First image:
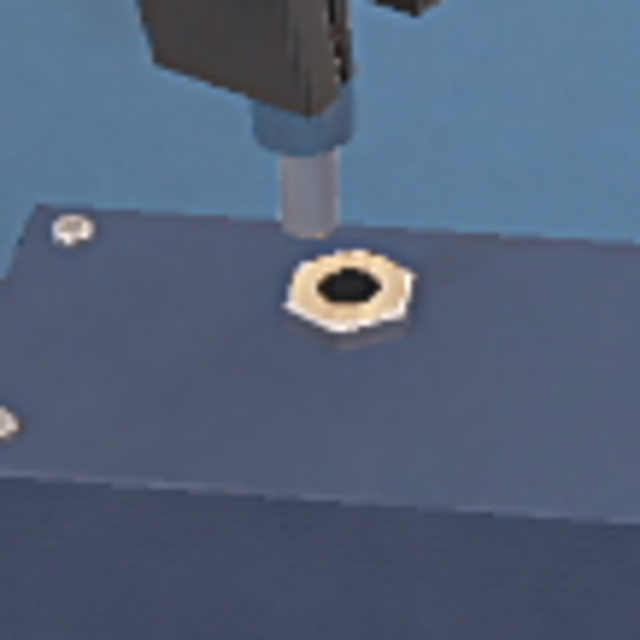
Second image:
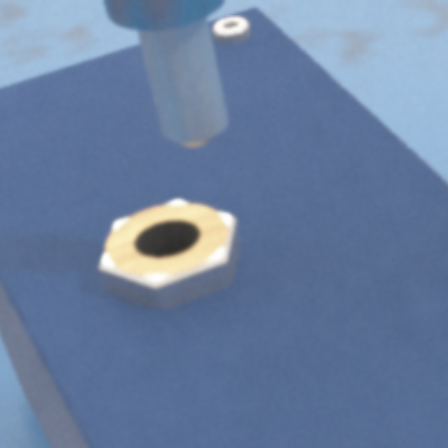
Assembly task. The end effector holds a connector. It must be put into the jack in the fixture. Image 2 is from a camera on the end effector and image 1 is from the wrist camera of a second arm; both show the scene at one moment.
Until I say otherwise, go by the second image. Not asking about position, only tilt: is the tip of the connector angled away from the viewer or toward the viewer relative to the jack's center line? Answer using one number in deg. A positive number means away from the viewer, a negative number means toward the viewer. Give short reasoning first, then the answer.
If it were straight, the connector would be seen about 62° from end-on
It's seen about 62° from end-on
Its tail end leans 62 - 62 = 0°
=> 0
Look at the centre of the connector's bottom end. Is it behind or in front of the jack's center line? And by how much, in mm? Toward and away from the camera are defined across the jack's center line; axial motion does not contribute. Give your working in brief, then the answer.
The second image: tip at [197, 134], jack at [167, 239]
The first image: tip at [311, 227], jack at [348, 287]
Let g be the gap along the axis, d the offset away from the second image's camera, and s the offset to the right in the second image
s ≈ 4.6 mm
In the second image it looks 7.6 mm out along the axis: 0.85 g + 0.53 d - 0.01 s = 7.6
In the first image it looks -3.2 mm across the axis (right is positive): 0.9 d - 0.43 s = -3.2
Solving: g = 9.8 mm, d = -1.4 mm
=> In front, 1.4 mm
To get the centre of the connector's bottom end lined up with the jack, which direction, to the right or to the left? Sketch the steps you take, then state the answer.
Tip at [197, 134], jack at [167, 239]
Gap along the axis ≈ 9.8 mm
Pushed straight in, it lands at [220, 236]
Its miss has a component of 52.1 px to the right
Scale that way ≈ 11.36 px/mm
Offset = 52.1 / 11.36 = 4.6 mm
=> Left
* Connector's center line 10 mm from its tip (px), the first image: [304, 137]
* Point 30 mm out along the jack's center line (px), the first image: [332, 16]
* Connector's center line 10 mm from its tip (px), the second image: [169, 15]
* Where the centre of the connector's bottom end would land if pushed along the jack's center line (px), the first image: [316, 311]
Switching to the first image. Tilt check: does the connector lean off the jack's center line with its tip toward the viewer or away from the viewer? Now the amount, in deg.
0°
